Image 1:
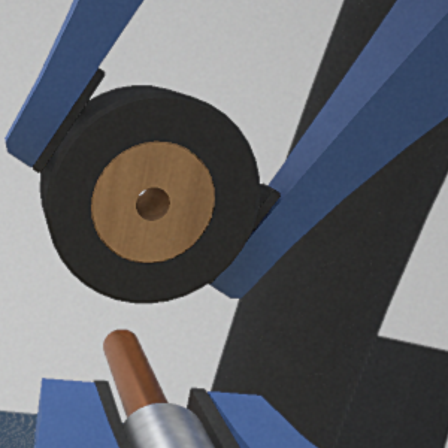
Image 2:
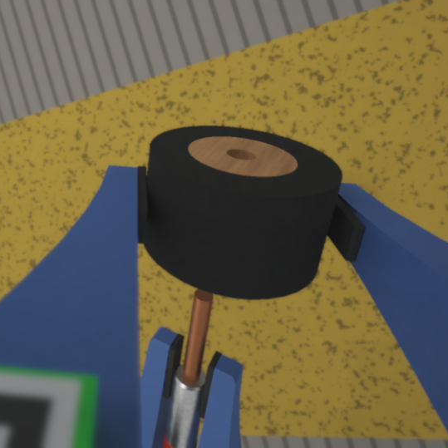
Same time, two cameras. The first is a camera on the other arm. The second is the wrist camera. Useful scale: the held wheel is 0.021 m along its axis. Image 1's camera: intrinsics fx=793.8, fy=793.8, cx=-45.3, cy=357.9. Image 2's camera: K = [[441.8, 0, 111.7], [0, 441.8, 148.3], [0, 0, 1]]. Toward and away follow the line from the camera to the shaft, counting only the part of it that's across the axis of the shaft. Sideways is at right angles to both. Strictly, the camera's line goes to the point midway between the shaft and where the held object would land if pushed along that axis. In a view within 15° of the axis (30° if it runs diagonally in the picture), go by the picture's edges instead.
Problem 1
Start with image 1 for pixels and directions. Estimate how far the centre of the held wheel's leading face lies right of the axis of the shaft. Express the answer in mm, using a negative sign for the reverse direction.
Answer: 15.3
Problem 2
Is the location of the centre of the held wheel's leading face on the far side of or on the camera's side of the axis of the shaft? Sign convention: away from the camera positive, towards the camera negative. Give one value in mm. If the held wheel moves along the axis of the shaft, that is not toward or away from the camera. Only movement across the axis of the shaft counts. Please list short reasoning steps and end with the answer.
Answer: Image 1: leading end at (152, 204), shaft at (120, 345)
Image 2: leading end at (225, 245), shaft at (203, 294)
Let g be the gap along the axis, d the offset away from image 1's camera, and s the offset to the right in image 1
s ≈ 15.3 mm
In image 1 it looks 20.1 mm out along the axis: 0.39 g - 0.91 d + 0.15 s = 20.1
In image 2 it looks 10.9 mm out along the axis: 0.79 g + 0.37 d - 0.49 s = 10.9
Solving: g = 27.0 mm, d = -8.0 mm
Answer: -8.0
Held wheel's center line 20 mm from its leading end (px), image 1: (133, 183)
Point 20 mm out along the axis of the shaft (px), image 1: (103, 302)
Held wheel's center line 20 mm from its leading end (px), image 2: (240, 157)
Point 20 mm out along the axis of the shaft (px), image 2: (214, 230)
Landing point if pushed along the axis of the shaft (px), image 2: (208, 343)
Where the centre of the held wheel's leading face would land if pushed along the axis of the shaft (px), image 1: (189, 243)
